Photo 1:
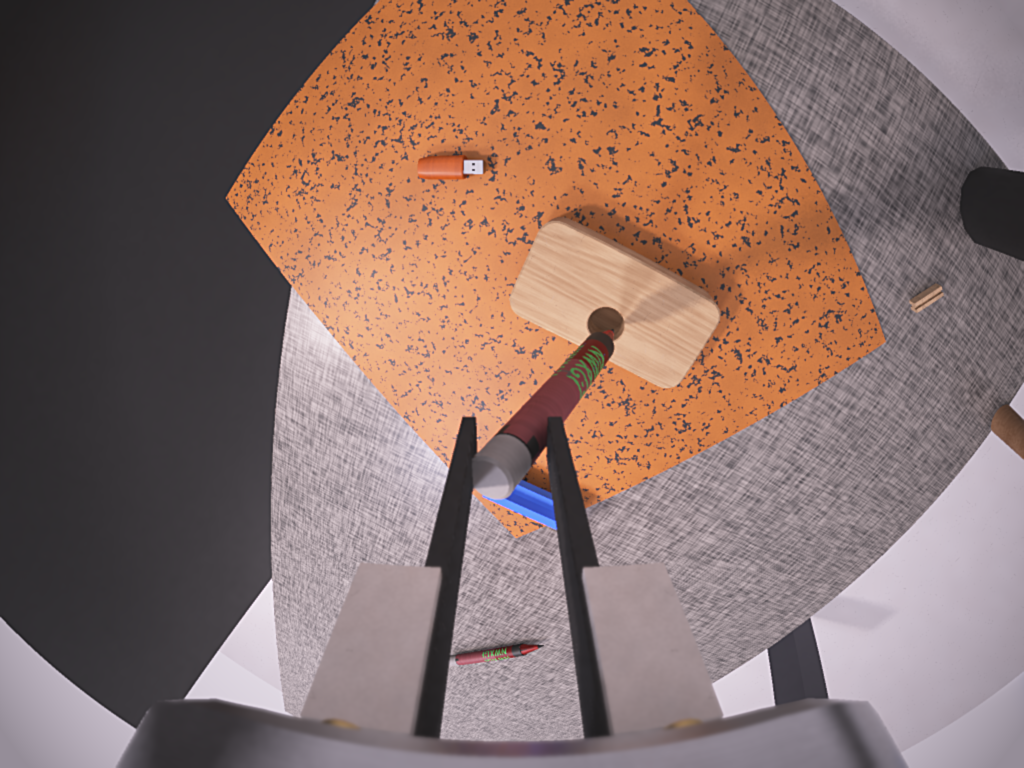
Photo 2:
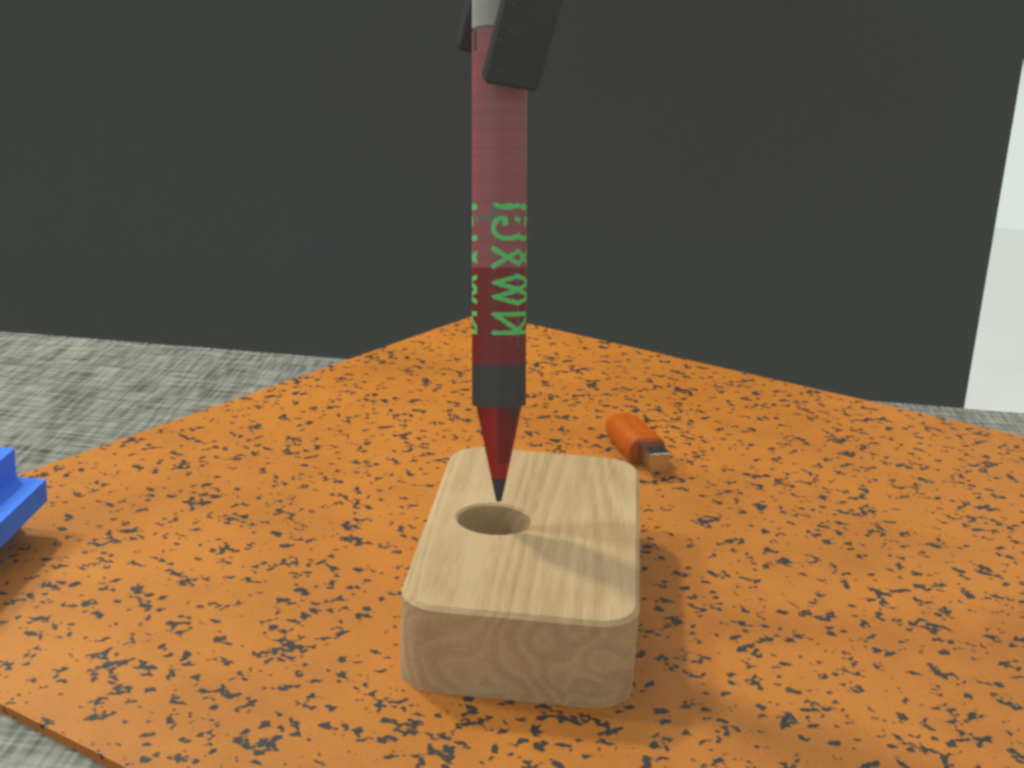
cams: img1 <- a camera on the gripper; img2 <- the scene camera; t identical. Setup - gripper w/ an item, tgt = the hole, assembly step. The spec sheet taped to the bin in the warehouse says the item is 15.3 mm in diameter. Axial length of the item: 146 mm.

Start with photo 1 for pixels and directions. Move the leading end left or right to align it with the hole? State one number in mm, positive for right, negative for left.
-4
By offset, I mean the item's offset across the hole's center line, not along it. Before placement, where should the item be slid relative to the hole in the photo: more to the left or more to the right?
It should be slid more to the left.
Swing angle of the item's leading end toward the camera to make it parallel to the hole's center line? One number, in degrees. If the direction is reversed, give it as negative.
1
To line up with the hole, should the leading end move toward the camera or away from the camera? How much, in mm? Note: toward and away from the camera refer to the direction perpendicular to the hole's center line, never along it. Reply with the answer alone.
0 mm
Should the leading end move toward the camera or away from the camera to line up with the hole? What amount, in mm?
0 mm
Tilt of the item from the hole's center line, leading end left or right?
Right
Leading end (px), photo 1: (612, 330)
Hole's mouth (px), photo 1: (606, 325)
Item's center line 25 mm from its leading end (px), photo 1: (601, 344)
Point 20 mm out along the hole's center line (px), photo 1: (604, 337)
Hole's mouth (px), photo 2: (494, 518)
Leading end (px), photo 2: (498, 501)
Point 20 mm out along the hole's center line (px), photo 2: (498, 454)
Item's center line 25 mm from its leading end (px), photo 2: (499, 414)
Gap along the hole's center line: 7 mm
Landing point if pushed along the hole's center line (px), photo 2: (497, 524)
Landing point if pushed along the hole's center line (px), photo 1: (612, 326)
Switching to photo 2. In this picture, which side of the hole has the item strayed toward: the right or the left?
It has strayed toward the right.
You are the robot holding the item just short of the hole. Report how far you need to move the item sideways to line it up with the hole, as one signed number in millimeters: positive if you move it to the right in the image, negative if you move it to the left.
-1 mm
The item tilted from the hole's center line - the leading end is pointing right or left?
Right
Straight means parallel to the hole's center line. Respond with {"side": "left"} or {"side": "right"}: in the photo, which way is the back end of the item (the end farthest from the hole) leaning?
{"side": "left"}
